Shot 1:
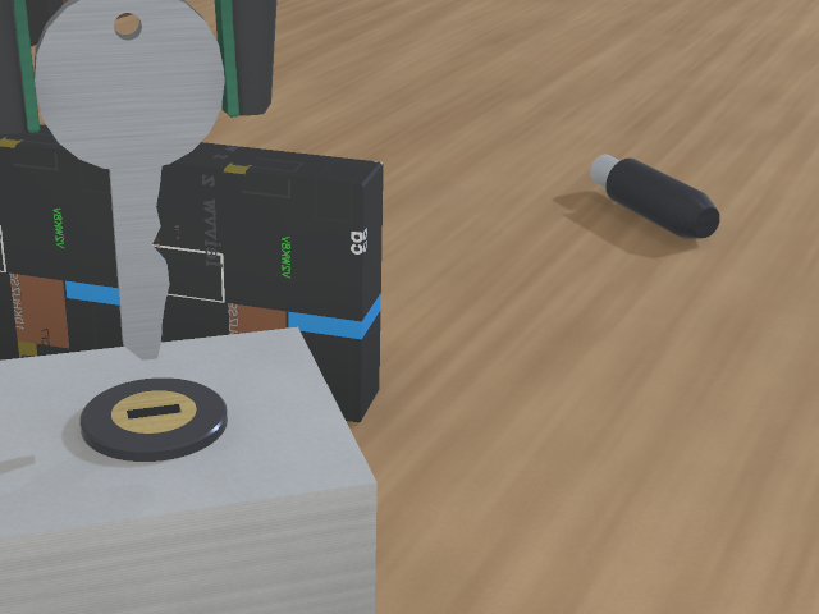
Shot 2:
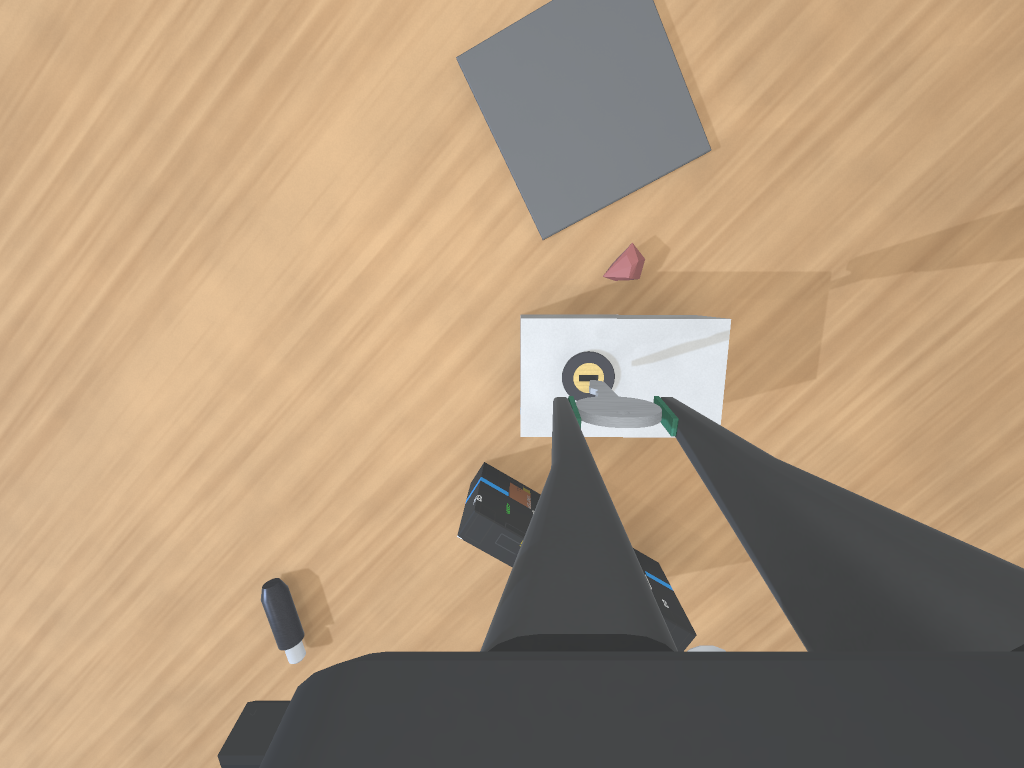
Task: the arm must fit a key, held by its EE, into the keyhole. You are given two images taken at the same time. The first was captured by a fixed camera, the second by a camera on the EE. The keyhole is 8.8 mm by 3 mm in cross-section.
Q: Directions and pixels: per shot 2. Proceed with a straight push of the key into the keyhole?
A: Yes. It's lined up and straight, so guide it straight in.
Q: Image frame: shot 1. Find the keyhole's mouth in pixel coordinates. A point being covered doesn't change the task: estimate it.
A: [154, 411]
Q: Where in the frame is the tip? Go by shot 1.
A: [149, 356]
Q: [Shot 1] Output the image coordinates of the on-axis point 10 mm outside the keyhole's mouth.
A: [150, 358]
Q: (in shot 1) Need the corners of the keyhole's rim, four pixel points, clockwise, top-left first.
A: [126, 410], [179, 403], [181, 412], [128, 419]
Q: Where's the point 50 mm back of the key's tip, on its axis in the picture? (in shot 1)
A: [128, 56]
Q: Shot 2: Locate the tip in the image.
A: [592, 382]
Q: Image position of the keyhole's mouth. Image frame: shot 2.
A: [588, 378]
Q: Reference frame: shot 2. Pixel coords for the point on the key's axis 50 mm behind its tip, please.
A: [619, 413]
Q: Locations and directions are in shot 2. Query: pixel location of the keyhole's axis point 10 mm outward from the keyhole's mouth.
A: [592, 382]
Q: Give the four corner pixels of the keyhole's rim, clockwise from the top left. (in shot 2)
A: [579, 374], [598, 374], [598, 381], [579, 381]
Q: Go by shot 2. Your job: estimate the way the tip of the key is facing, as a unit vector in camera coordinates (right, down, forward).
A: [0.01, -0.20, 0.98]
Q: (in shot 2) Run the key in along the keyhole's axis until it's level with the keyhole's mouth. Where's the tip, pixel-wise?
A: [589, 378]
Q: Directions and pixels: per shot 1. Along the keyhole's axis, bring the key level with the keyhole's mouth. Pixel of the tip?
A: [152, 411]
